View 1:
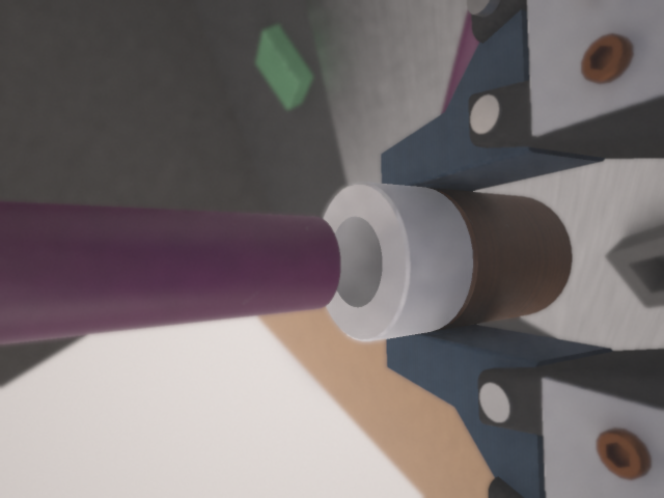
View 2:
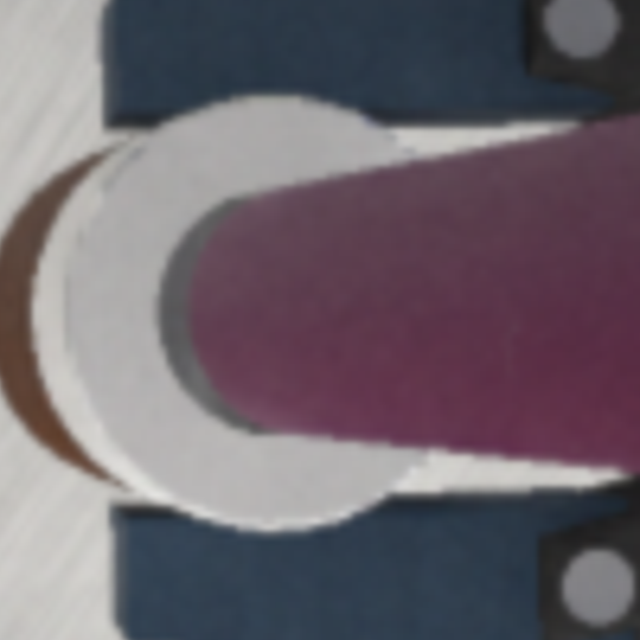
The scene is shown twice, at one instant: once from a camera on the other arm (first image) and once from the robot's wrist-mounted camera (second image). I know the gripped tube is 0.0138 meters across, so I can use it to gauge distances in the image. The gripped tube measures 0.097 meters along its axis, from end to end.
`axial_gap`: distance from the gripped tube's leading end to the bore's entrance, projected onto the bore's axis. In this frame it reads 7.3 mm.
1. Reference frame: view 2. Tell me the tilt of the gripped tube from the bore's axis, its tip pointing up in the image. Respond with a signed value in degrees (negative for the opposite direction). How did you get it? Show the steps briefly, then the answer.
Tip at (310, 309)
30 mm back along its center line: (520, 300)
If it were straight, that would be at (475, 305)
The difference has a component of 5.3 px up in the image
At about 23.12 px/mm, that's 5.3 / 23.12 = 0.2 mm
Its rear end leans asin(0.2 / 30) = 0° that way
Final answer: 0

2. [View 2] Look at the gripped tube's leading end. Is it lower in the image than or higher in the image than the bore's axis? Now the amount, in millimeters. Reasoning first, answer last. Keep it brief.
Tip at (310, 309), bore at (279, 311)
Gap along the axis ≈ 7.3 mm
Pushed straight in, it lands at (279, 310)
Its miss has a component of 1.6 px up in the image
Scale that way ≈ 17.44 px/mm
Offset = 1.6 / 17.44 = 0.1 mm
Final answer: Higher, 0.1 mm

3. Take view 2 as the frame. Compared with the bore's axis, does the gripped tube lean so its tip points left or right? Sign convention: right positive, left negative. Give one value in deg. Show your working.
Tip at (310, 309)
30 mm back along its center line: (520, 300)
If it were straight, that would be at (475, 305)
The difference has a component of 46.0 px right
At about 22.0 px/mm, that's 46.0 / 22.0 = 2.1 mm
Its rear end leans asin(2.1 / 30) = 4° that way, so its tip points left
Final answer: -4
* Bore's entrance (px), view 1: (353, 261)
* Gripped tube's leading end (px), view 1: (313, 262)
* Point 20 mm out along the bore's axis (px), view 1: (229, 266)
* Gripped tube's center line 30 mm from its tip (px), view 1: (74, 270)
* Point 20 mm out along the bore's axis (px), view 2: (370, 309)
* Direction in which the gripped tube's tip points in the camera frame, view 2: [-0.33, 0.05, 0.94]
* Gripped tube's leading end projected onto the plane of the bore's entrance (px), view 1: (353, 261)
